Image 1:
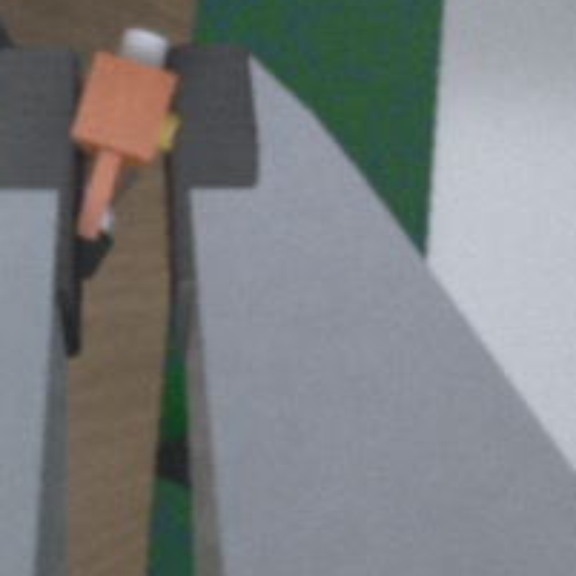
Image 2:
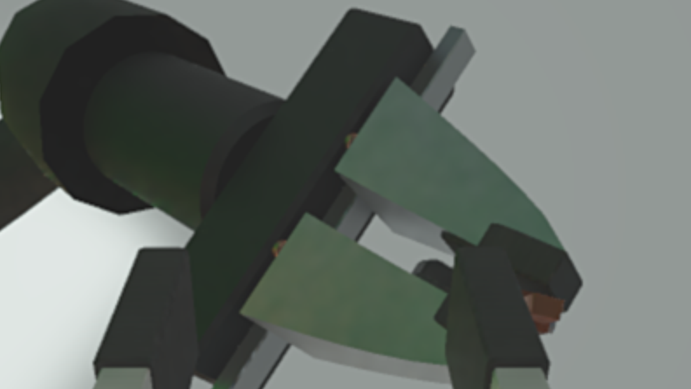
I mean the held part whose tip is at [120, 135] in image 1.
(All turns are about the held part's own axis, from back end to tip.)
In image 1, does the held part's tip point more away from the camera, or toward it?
away
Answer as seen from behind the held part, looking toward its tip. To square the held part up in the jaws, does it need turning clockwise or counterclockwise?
counterclockwise
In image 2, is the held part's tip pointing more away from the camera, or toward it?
toward
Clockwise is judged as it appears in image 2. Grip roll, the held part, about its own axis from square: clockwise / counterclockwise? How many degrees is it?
18° counterclockwise
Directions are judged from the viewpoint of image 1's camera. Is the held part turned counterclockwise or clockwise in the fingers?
clockwise
